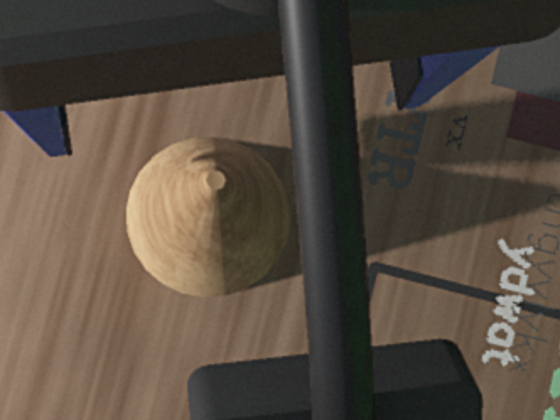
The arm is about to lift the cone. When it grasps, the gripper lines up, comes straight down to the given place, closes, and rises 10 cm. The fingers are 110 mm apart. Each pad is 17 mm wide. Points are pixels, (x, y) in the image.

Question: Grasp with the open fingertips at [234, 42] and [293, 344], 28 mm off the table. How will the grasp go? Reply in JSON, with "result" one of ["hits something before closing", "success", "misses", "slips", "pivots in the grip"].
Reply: {"result": "slips"}
